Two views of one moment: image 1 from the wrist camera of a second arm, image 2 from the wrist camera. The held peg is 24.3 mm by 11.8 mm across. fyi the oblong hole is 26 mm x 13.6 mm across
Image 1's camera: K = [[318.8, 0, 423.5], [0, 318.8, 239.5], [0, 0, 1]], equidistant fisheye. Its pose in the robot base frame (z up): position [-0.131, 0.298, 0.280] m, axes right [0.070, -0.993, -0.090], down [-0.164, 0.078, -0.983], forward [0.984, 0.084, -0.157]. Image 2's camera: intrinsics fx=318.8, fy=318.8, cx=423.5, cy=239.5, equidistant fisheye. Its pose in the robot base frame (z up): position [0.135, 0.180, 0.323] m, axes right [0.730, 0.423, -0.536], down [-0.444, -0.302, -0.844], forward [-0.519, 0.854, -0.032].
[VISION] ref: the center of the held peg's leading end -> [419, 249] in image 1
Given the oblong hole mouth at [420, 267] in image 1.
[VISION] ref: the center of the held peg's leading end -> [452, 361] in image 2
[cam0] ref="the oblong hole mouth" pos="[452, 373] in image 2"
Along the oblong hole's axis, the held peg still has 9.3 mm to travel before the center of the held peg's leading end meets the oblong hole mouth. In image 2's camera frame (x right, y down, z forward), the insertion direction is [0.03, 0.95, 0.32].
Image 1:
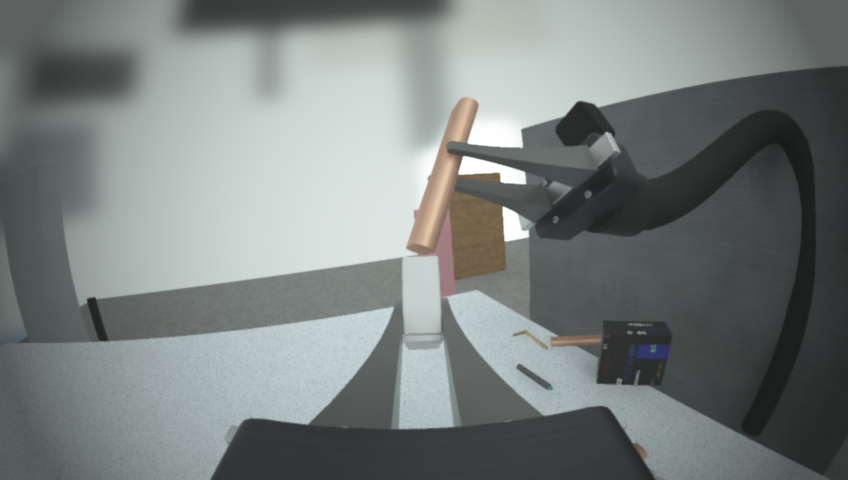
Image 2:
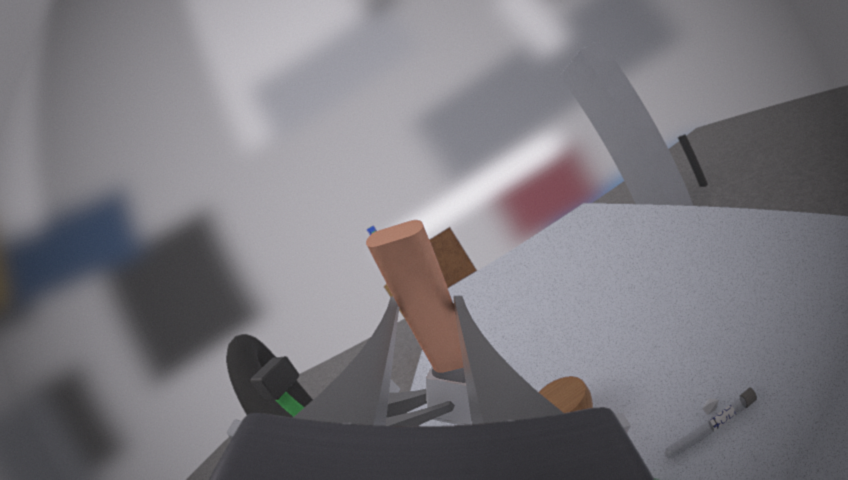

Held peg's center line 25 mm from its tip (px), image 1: [434, 205]
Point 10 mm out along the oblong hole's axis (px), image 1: [419, 248]
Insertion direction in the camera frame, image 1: [0.04, 0.91, -0.42]
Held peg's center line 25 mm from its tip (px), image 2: [440, 336]
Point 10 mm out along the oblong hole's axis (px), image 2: [453, 360]
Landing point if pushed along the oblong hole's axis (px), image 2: [452, 373]
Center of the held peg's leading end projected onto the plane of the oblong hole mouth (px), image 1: [420, 267]

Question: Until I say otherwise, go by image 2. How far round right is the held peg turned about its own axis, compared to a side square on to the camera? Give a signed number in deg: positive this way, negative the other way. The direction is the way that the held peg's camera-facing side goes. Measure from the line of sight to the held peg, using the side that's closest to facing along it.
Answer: -13.6

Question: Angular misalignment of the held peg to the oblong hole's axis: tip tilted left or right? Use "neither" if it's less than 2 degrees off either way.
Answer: Right

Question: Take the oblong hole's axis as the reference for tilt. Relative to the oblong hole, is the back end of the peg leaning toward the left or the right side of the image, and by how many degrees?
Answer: Toward the left side, 14.7 degrees

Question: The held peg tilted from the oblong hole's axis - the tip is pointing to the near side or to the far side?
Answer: Far side

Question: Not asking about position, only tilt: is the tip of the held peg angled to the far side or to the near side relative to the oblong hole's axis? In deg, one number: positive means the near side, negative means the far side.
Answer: -16.5

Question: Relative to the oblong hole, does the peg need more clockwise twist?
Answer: Yes.

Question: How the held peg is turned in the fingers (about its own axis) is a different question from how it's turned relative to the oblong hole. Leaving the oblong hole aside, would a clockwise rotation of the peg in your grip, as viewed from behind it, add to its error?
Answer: No

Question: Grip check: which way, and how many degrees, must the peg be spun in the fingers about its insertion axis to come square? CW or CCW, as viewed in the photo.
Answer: CW 2.9°

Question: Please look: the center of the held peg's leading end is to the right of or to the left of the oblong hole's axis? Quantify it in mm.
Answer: 0.3 mm left

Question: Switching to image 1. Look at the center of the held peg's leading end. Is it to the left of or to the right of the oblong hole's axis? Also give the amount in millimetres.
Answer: 0.0 mm

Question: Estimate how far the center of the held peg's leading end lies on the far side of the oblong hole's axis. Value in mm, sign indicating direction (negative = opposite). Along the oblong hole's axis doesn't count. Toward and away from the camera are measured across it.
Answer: -0.3

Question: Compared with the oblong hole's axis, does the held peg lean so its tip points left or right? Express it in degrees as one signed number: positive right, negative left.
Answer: -19.1

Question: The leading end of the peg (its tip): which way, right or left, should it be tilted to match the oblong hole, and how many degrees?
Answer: Right, 19.1°
